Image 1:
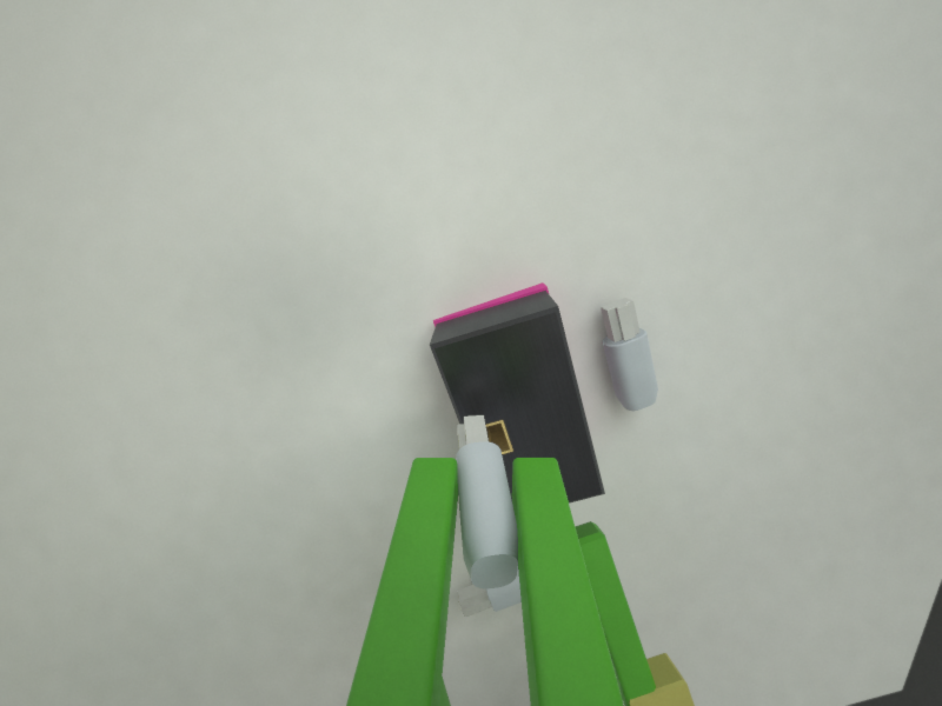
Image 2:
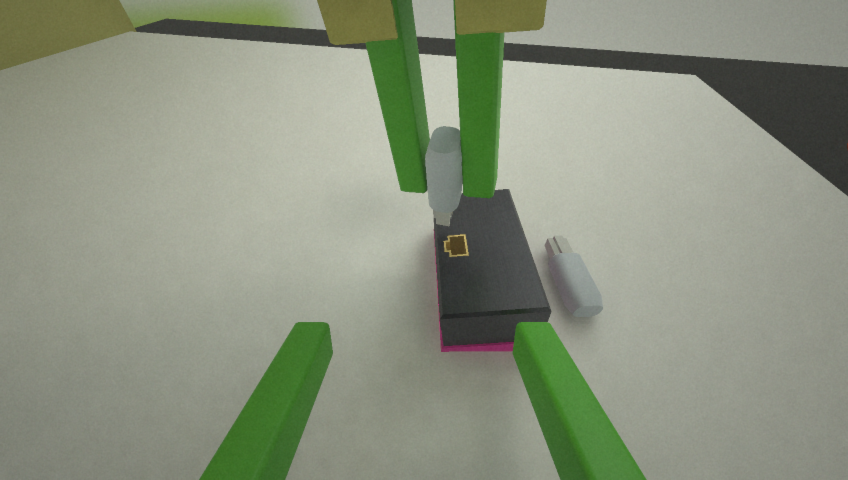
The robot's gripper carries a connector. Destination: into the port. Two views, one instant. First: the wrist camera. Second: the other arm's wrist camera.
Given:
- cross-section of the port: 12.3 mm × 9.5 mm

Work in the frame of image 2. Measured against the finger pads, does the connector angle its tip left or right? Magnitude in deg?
Left, 7.2 deg
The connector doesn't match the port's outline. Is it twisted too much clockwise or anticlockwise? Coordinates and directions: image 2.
clockwise
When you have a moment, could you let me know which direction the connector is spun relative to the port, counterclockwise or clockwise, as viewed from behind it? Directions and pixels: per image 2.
Clockwise
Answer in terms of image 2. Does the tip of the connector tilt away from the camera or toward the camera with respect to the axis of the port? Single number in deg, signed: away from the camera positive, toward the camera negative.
12.8
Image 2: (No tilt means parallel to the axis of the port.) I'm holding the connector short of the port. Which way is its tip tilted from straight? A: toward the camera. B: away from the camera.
B
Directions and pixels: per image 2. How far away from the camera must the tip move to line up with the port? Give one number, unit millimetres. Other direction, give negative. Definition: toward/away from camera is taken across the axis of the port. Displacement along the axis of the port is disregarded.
-12
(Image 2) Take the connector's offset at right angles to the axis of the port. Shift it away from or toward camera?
Toward
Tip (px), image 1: (473,428)
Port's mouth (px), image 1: (496,438)
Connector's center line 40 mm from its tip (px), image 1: (489,536)
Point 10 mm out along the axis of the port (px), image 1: (497,455)
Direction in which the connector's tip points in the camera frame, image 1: [-0.12, -0.53, 0.84]
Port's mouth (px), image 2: (457,245)
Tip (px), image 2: (445,216)
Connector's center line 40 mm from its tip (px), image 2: (445,157)
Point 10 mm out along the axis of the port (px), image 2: (457,231)
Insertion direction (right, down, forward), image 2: [0.11, 0.69, 0.72]
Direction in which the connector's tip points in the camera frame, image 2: [0.06, 0.51, 0.86]
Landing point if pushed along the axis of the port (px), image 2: (446,228)
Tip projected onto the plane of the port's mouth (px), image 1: (473,414)
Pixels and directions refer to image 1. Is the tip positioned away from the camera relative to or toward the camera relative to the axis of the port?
Toward
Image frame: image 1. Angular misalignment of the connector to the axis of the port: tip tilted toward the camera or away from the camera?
Toward
